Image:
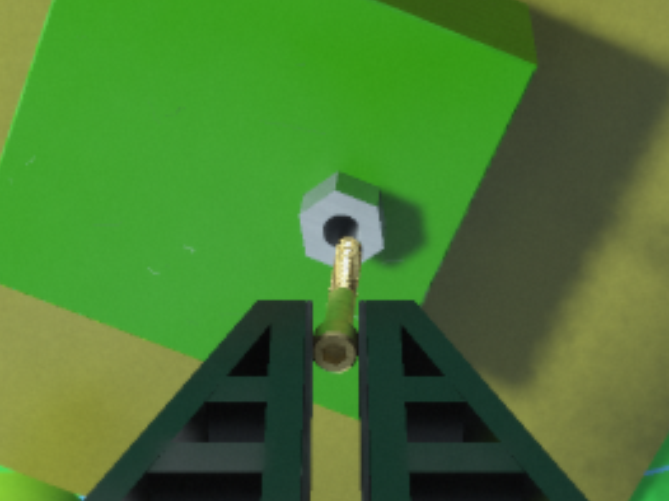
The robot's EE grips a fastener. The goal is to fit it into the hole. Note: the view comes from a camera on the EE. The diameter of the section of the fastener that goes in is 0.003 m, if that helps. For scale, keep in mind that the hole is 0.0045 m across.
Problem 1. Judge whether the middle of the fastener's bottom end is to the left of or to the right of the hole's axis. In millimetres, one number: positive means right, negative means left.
1.2
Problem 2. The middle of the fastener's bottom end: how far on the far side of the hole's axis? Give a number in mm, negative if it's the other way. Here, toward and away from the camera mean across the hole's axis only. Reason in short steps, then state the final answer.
Tip at (349, 248), hole at (341, 231)
Gap along the axis ≈ 9.4 mm
Pushed straight in, it lands at (354, 212)
Its miss has a component of 21.1 px to the near side
Scale that way ≈ 7.61 px/mm
Offset = 21.1 / 7.61 = 2.8 mm
So: -2.8
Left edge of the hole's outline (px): (322, 228)
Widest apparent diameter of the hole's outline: 38 px
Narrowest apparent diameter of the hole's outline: 34 px
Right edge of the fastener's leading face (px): (362, 250)
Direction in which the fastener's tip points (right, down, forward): [0.08, -0.39, 0.92]
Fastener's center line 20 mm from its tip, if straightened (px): (336, 340)
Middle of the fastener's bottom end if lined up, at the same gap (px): (335, 268)
